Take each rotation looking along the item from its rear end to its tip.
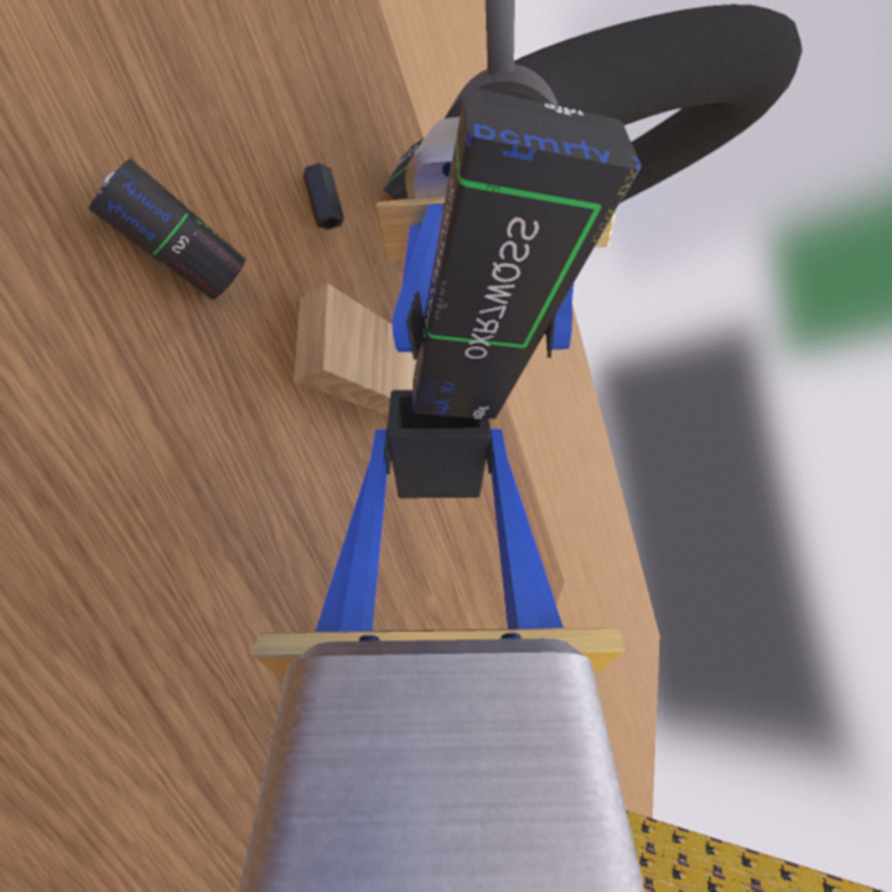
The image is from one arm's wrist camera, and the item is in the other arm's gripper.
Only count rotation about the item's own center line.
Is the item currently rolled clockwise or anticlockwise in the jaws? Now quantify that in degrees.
anticlockwise, 7°
